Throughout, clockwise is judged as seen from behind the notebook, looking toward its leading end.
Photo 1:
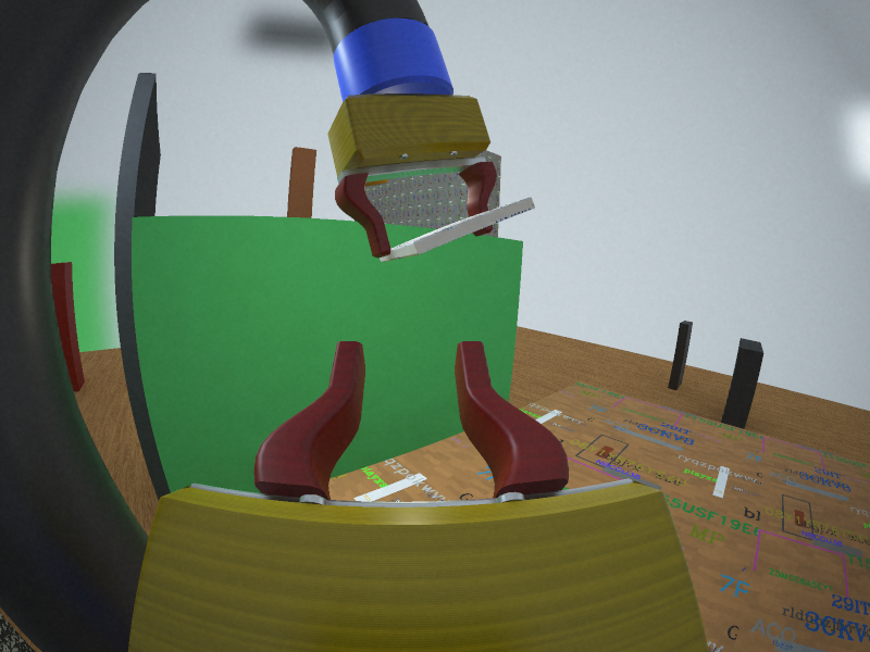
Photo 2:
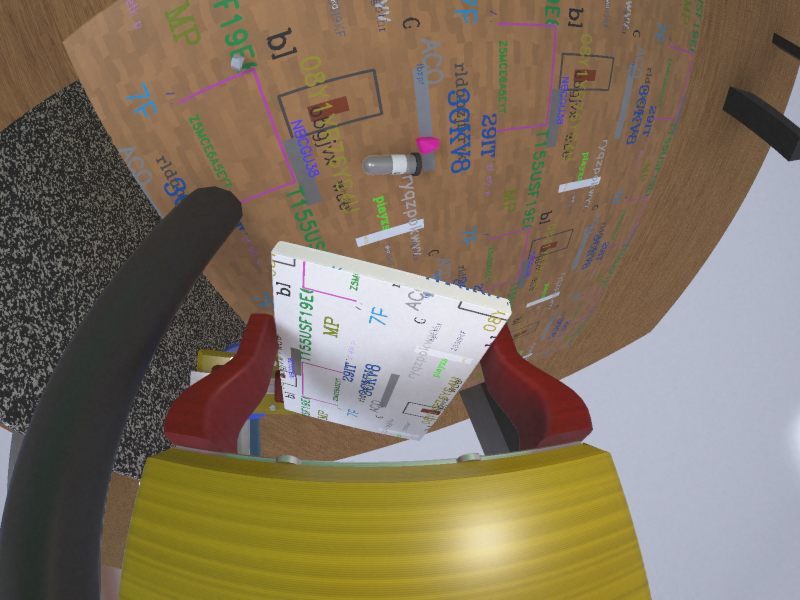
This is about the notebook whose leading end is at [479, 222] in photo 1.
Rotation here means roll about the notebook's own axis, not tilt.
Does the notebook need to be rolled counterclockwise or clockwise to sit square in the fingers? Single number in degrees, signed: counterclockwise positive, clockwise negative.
10
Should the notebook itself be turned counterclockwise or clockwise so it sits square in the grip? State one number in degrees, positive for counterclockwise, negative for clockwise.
10
